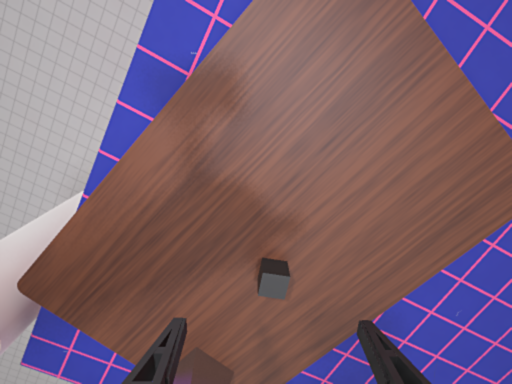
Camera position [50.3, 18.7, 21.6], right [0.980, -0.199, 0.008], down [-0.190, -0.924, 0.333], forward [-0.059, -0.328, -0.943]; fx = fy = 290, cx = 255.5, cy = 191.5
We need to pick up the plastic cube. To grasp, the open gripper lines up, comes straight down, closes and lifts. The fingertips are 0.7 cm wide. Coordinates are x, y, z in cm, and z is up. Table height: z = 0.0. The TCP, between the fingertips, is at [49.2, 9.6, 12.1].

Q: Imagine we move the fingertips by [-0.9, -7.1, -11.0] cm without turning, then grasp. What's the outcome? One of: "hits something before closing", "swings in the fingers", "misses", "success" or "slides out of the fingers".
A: slides out of the fingers
